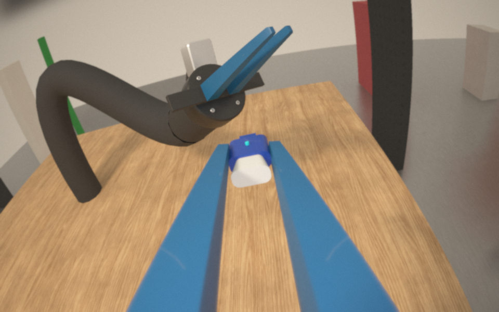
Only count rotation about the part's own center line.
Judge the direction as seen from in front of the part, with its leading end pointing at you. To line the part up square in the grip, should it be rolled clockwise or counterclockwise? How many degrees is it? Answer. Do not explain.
9 degrees counterclockwise

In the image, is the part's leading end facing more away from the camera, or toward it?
Away
